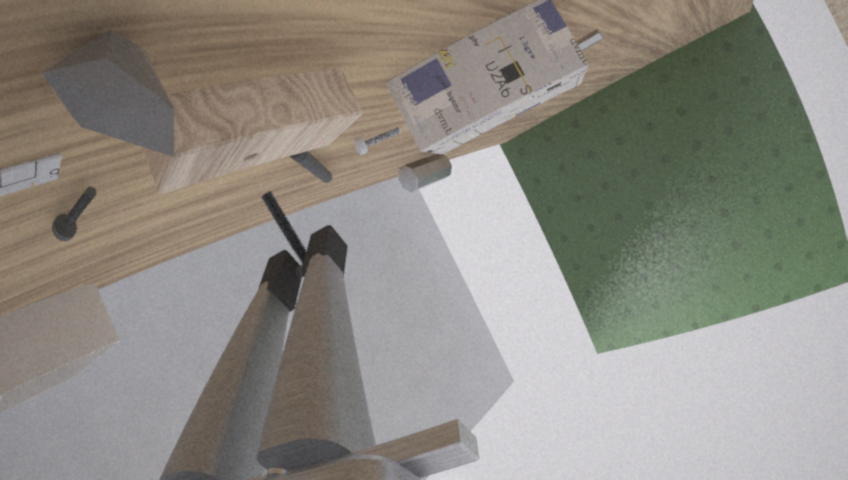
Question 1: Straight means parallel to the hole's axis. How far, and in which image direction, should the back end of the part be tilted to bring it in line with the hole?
6° to the left

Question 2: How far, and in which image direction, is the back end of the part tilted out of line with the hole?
6° to the right
